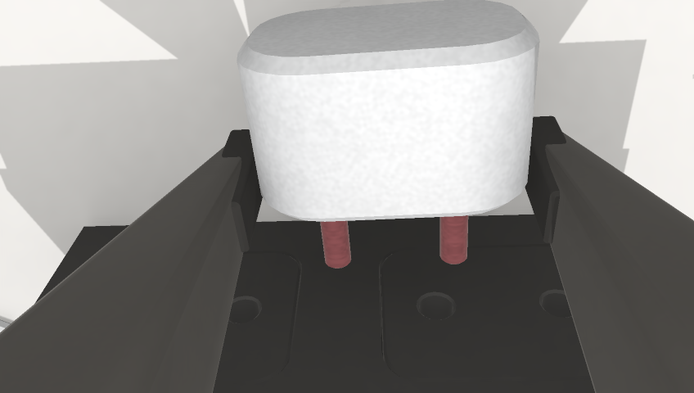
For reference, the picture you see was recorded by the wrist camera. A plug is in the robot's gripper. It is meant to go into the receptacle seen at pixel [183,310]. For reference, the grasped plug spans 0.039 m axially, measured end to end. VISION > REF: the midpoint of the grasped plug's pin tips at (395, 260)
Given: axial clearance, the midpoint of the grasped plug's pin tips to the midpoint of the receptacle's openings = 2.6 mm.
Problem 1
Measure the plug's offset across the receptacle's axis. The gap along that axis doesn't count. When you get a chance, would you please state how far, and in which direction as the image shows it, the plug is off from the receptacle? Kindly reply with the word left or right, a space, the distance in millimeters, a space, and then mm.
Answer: right 35.0 mm
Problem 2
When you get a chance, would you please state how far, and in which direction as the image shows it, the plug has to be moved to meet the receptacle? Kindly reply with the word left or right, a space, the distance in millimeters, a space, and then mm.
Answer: left 35.0 mm
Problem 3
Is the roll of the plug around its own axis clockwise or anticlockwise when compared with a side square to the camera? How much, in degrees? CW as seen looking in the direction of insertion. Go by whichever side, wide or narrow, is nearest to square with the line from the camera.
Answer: 0°
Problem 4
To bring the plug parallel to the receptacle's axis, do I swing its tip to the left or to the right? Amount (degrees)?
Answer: left, 1°
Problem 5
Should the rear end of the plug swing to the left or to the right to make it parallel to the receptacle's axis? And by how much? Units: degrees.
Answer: right, 1°
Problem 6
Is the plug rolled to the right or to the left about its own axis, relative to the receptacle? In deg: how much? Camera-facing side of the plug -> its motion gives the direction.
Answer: left, 1°
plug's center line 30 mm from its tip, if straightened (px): (394, 92)
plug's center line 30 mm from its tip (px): (387, 89)
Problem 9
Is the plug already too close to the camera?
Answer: No
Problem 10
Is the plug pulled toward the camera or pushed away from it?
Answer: pushed
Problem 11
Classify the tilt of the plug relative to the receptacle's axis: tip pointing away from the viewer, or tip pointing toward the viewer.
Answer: toward
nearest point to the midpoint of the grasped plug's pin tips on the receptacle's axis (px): (180, 298)
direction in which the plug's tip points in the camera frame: [0.08, 0.85, 0.52]
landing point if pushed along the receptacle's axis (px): (395, 272)
